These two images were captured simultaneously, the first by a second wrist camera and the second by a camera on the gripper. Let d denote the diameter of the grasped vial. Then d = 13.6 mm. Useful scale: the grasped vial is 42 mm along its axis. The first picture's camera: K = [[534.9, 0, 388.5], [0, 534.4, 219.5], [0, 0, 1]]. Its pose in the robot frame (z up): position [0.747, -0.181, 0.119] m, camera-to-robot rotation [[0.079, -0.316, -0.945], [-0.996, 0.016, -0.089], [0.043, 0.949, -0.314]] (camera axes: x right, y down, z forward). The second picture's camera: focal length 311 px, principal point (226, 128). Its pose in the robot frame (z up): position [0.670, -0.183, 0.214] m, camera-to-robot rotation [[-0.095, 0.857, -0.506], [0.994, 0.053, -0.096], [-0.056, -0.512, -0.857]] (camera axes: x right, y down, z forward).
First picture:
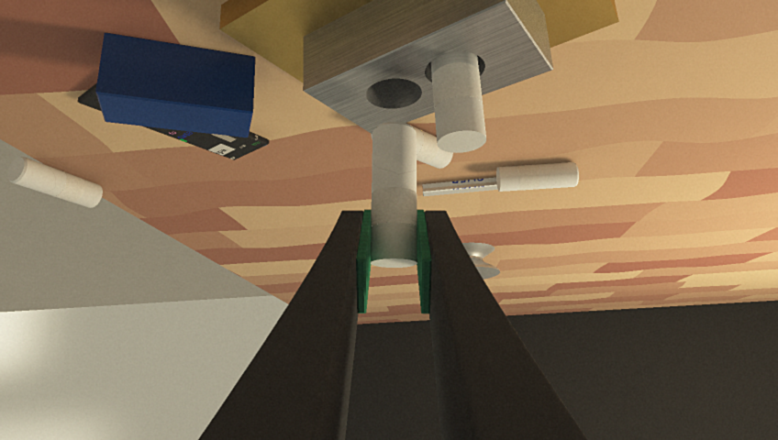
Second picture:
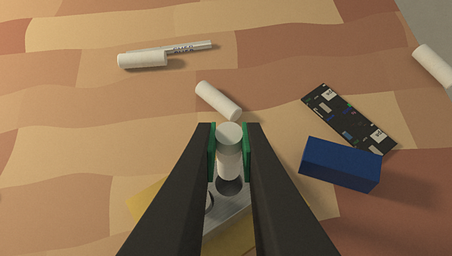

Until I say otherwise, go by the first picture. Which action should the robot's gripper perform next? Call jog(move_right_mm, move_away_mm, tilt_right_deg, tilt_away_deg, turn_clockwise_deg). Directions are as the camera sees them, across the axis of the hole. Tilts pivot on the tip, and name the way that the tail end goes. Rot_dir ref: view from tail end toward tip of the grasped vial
jog(0.5, -3.8, 3, -2, 0)
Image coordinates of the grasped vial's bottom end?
(394, 130)
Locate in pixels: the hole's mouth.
(393, 94)
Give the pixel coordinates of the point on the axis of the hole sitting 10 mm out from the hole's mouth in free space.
(395, 122)
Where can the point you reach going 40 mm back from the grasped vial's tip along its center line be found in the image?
(393, 255)
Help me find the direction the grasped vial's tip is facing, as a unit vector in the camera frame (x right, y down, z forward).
[0.01, -0.96, 0.27]
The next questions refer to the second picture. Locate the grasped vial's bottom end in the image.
(228, 170)
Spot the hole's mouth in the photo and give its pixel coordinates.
(229, 183)
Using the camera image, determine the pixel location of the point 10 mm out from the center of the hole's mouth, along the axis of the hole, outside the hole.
(228, 176)
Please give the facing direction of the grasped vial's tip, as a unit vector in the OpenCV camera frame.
[0.01, 0.55, 0.84]
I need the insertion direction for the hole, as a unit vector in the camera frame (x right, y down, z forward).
[0.06, 0.51, 0.86]
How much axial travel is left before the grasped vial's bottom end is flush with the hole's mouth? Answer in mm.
10.6 mm
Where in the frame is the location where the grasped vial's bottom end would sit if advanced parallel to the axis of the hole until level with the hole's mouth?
(229, 177)
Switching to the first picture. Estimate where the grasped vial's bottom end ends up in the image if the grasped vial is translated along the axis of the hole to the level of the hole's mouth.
(392, 100)
